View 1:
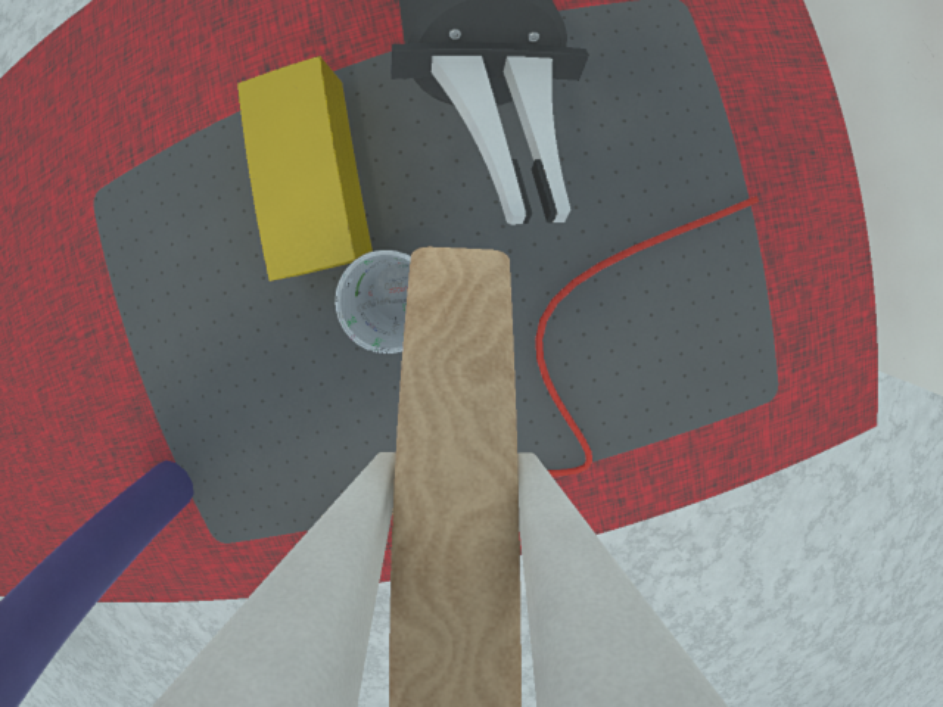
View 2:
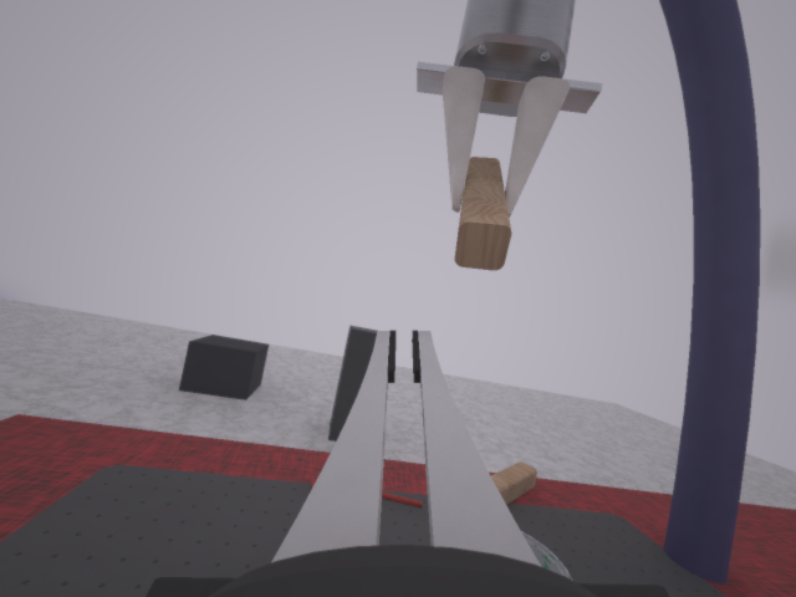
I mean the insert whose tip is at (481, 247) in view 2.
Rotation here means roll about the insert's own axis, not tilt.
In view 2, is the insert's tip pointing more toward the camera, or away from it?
toward

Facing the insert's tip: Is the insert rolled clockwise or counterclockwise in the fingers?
counterclockwise

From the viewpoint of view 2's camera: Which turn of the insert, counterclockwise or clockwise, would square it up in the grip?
clockwise
